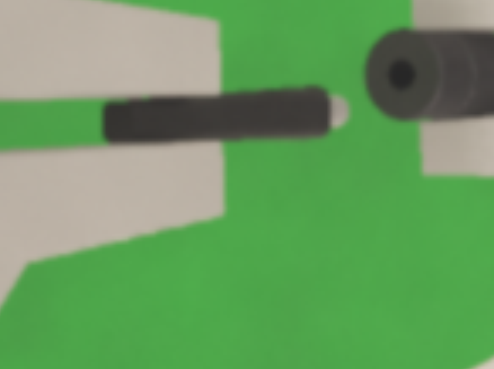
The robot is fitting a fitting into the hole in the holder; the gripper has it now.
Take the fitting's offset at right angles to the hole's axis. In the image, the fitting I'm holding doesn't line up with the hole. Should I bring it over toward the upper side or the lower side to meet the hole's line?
upper
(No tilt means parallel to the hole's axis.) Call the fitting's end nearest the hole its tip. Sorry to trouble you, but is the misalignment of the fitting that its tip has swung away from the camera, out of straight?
Yes
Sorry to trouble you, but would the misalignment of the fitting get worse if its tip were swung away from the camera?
Yes
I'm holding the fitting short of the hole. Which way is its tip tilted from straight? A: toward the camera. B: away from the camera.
B
